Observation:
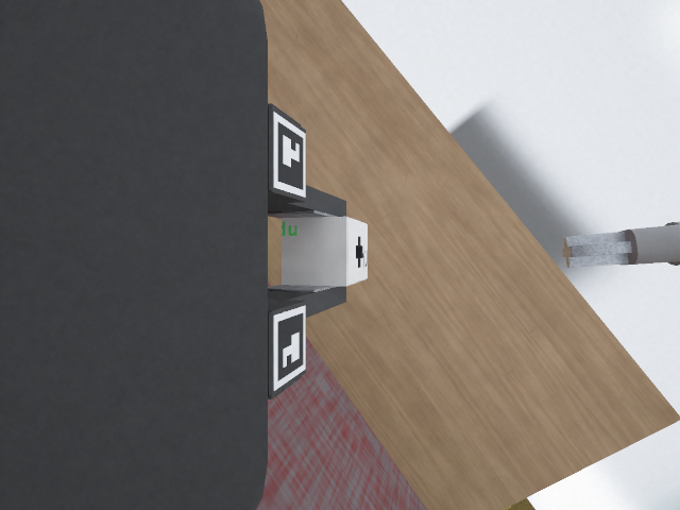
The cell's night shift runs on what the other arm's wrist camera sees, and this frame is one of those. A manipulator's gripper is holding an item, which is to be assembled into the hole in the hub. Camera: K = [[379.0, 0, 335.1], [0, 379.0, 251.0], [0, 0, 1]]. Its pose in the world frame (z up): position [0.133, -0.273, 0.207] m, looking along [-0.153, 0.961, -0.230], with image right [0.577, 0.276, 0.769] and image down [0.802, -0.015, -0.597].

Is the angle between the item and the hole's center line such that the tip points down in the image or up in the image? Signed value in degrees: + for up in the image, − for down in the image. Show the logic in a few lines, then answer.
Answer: Tip at (566, 252)
20 mm back along its center line: (640, 246)
If it were straight, that would be at (639, 252)
The difference has a component of 5.9 px up in the image
At about 3.24 px/mm, that's 5.9 / 3.24 = 1.8 mm
Its rear end leans asin(1.8 / 20) = 5° that way, so its tip points down in the image
Answer: -5

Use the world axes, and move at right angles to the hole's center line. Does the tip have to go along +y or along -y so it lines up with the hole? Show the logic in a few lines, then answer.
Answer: Move down in the image ≈ -0.1 mm, along [0.80, -0.02, -0.60]
Move farther from the camera ≈ -4.4 mm, along [0.01, 1.00, -0.01]
y: -0.1 × -0.02 + -4.4 × 1.0 = -4.4 mm
Answer: -y

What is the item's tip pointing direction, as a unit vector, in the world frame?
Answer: [-0.52, 0.02, -0.85]

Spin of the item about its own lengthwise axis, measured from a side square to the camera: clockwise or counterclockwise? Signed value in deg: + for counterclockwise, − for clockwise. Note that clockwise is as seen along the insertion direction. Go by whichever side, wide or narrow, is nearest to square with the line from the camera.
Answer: -1

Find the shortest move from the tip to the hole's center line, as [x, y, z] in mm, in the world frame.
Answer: [-0.1, -4.4, 0.1]

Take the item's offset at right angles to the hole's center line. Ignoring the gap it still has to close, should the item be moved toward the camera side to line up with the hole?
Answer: Yes

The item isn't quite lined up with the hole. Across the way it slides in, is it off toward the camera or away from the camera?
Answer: away

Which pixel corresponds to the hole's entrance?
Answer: (359, 252)

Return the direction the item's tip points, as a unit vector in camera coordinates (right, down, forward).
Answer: [-0.95, 0.09, 0.30]

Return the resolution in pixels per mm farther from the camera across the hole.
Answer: 0.6

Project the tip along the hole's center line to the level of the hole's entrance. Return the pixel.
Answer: (362, 252)
